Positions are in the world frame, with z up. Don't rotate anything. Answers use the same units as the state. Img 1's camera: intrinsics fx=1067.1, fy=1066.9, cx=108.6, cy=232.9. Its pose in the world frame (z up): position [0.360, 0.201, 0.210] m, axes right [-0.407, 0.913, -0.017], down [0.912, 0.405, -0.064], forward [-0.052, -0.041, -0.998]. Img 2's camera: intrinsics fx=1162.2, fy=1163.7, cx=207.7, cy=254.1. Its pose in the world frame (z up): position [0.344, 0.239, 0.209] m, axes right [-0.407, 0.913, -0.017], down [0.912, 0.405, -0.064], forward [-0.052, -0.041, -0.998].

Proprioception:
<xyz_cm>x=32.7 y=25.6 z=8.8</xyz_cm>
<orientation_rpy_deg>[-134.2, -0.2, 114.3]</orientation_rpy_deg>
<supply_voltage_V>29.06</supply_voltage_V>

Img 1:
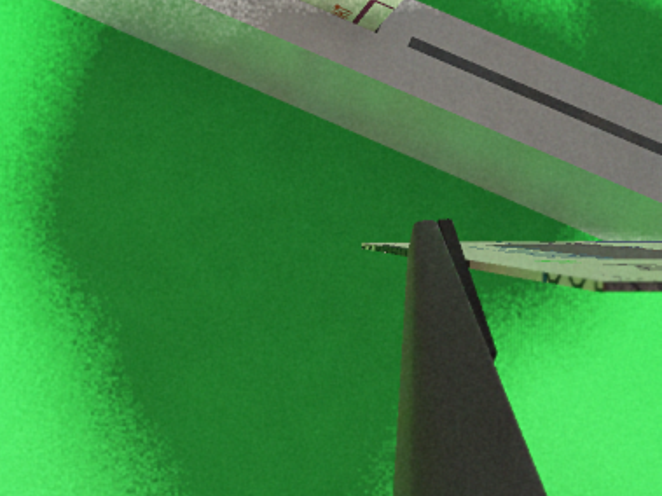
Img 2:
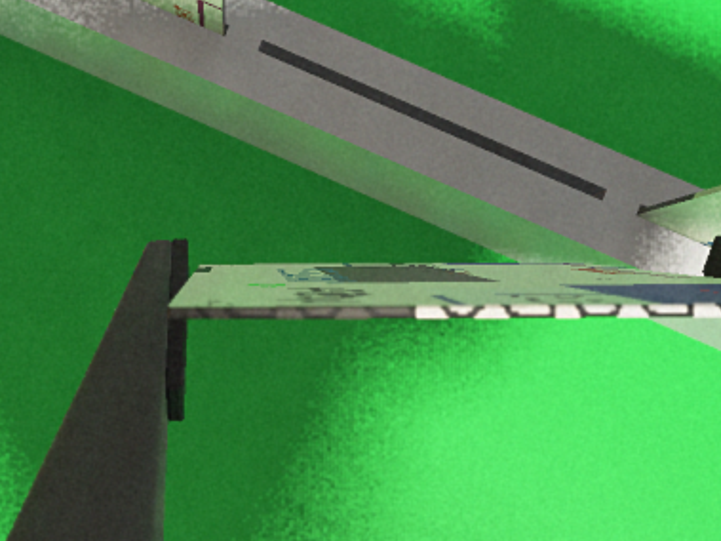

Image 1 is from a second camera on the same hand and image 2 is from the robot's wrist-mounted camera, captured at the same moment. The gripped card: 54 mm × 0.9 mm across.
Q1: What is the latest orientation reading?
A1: [-134.2, -0.2, 114.3]
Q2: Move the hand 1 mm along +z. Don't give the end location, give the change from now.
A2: x=0.0 y=0.0 z=0.1
